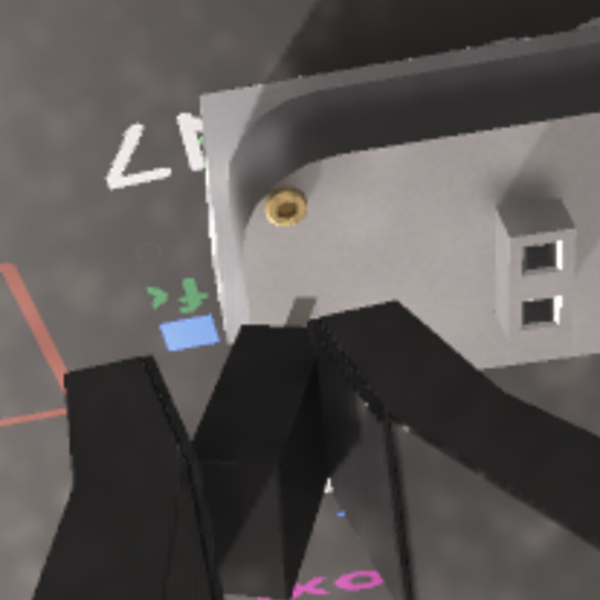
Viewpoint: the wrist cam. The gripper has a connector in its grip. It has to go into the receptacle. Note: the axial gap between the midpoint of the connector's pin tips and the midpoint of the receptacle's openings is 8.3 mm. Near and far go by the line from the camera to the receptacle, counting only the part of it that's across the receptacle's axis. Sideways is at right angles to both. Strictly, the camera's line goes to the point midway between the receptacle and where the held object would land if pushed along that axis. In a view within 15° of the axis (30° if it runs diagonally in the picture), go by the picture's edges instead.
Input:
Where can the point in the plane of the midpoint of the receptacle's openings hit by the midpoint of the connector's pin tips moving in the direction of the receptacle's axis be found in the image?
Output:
(298, 293)

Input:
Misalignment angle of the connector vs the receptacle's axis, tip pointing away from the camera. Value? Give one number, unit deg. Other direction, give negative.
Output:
11

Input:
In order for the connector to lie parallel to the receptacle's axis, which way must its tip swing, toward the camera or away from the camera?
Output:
toward

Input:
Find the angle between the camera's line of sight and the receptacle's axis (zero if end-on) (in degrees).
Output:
40

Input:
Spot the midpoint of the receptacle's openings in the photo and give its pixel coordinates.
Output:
(541, 286)

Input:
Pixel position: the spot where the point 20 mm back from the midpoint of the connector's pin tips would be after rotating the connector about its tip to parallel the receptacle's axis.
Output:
(340, 451)

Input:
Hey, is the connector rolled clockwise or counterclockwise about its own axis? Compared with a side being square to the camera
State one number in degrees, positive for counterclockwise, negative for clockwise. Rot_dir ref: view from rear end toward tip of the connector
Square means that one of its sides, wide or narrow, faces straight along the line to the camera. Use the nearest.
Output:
20

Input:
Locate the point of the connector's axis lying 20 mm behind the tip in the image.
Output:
(272, 437)

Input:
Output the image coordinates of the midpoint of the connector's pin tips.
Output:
(309, 336)
